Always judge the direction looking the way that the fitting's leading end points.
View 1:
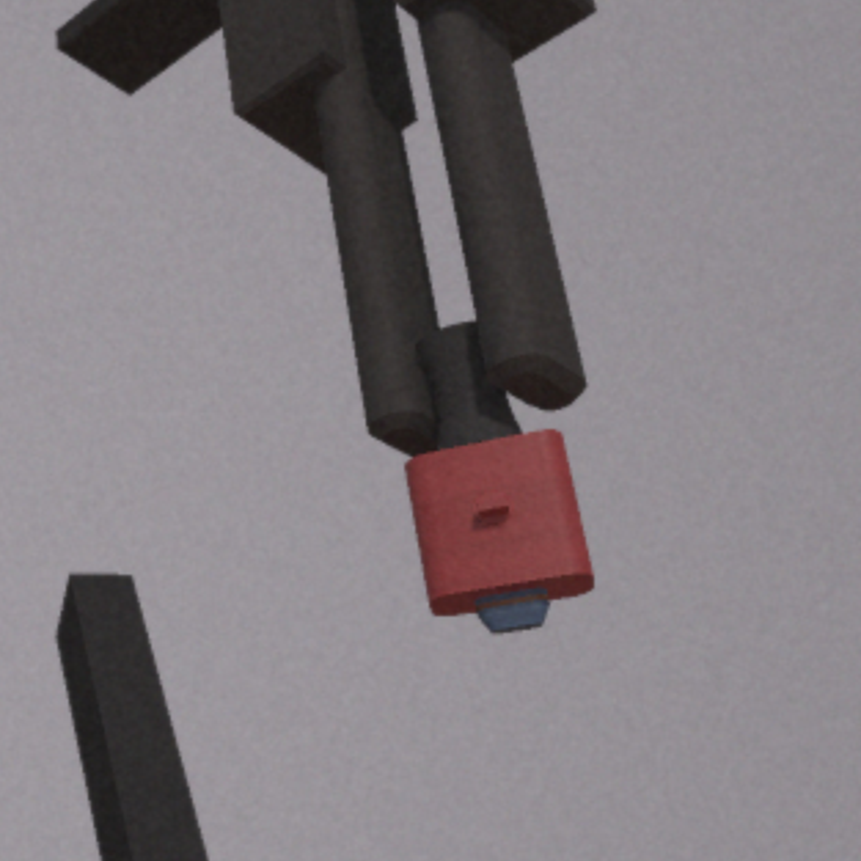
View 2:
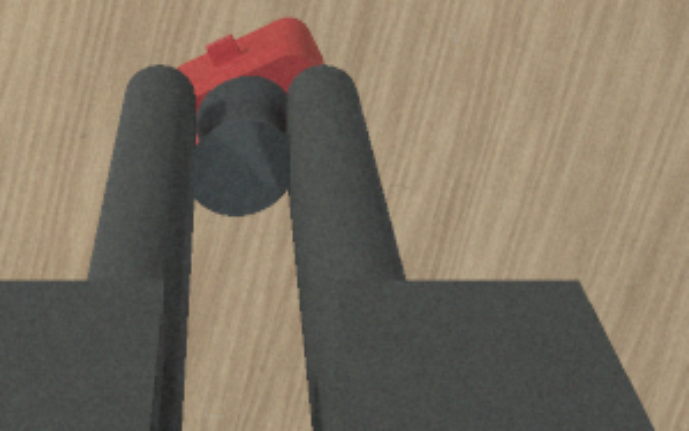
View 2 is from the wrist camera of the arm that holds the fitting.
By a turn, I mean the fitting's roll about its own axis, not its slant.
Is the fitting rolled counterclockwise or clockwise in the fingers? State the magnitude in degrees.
Counterclockwise, 26 deg
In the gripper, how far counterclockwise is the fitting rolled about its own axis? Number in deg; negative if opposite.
+26
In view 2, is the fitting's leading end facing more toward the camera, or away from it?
Away
